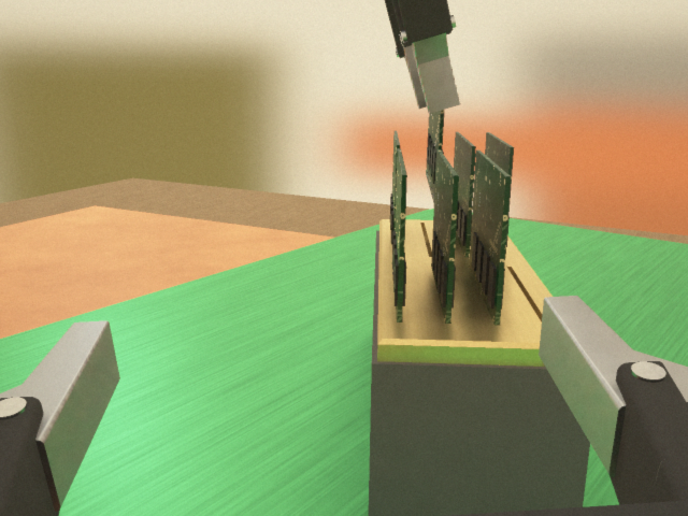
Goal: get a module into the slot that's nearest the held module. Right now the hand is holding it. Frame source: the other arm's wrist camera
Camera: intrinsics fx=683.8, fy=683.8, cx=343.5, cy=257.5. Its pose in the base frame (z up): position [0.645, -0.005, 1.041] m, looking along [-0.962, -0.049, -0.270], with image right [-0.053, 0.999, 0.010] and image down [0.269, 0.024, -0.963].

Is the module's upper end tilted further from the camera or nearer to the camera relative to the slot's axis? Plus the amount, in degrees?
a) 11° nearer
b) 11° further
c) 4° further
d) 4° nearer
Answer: d

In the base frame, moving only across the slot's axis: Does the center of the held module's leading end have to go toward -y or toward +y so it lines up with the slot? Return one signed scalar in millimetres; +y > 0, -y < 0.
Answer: -1.4

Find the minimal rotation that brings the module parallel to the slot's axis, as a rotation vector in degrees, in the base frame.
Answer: [0, -4, 0]

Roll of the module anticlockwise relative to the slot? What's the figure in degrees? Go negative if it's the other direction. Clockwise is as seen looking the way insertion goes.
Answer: 0
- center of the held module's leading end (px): (431, 190)
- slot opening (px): (426, 237)
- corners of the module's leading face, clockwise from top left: (425, 175), (428, 175), (438, 208), (434, 208)
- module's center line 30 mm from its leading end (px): (435, 126)
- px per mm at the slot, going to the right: 2.1
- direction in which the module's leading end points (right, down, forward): [-0.01, 0.94, 0.33]

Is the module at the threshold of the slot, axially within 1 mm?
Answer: no
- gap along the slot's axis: 23.6 mm
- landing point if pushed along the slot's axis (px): (429, 238)
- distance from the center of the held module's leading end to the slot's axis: 2.2 mm
